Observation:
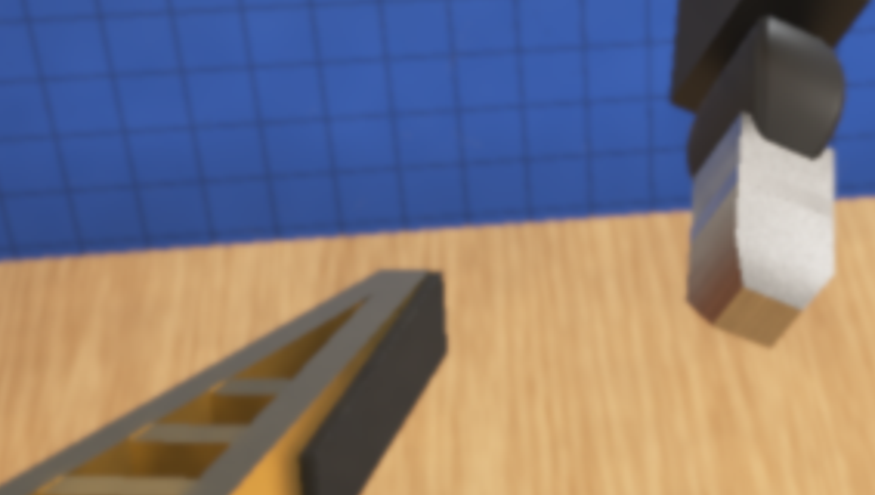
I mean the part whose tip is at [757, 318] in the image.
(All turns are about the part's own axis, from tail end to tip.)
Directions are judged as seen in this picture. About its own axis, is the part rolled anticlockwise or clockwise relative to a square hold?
Clockwise

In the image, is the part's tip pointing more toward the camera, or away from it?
Toward

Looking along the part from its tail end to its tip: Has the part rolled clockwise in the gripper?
No

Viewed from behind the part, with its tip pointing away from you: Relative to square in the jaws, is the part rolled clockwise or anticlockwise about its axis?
Anticlockwise
